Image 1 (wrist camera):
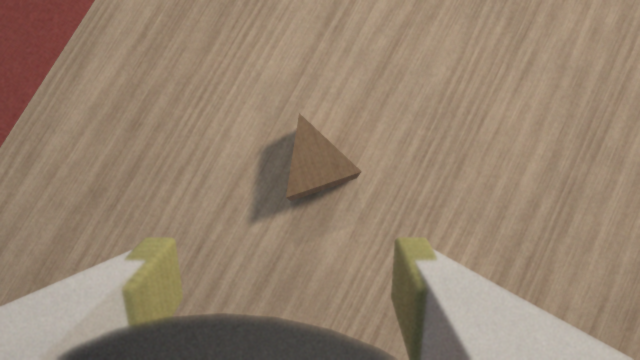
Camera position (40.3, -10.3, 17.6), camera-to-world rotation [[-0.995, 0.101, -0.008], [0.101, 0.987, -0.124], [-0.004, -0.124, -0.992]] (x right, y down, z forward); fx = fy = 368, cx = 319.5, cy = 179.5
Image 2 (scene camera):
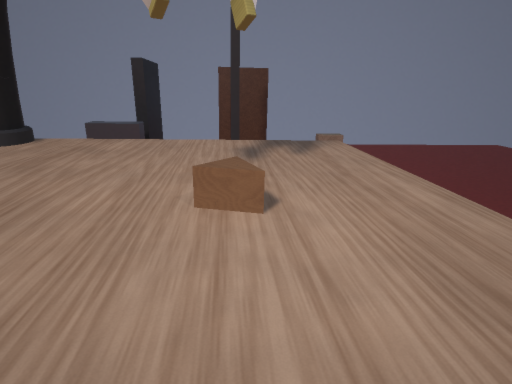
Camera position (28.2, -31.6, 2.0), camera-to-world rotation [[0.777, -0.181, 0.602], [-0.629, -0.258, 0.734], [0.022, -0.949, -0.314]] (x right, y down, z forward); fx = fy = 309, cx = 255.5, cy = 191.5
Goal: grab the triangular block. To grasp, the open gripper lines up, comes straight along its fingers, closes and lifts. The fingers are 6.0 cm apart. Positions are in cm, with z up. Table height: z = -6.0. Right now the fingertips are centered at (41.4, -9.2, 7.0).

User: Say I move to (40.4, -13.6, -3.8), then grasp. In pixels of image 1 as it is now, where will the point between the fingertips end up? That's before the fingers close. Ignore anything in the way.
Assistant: (314, 170)

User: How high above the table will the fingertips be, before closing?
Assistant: 2.2 cm

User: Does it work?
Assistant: Yes.
